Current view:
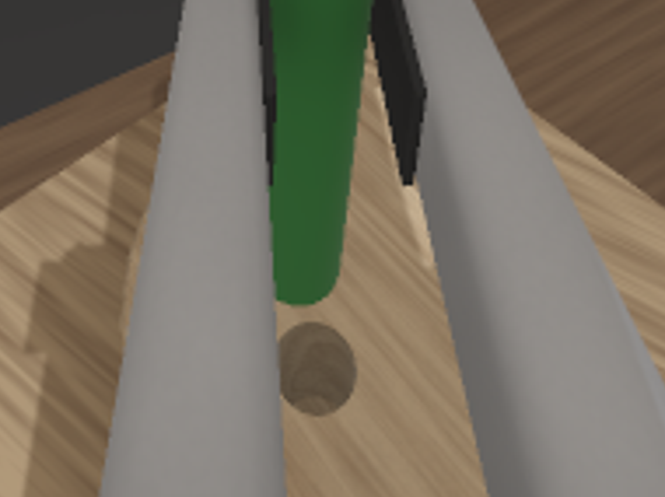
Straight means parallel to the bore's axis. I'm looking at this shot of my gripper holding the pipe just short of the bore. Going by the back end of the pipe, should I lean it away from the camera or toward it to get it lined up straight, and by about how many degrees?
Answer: Away from the camera, 4°

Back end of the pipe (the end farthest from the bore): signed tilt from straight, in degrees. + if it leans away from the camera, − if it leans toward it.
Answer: -4°

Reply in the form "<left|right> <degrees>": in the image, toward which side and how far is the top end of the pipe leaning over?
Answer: right 4

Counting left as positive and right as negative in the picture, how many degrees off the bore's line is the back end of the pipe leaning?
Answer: -4°

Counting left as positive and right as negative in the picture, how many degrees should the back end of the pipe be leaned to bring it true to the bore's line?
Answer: 4°

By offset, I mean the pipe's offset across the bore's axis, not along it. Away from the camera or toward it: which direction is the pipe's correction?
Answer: Away from the camera.

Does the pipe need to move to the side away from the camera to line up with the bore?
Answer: Yes

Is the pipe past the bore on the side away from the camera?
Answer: No

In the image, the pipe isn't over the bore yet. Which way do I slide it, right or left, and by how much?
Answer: Right, 2.5 mm

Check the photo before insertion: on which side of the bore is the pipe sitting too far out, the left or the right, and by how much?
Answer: The left, 2.5 mm
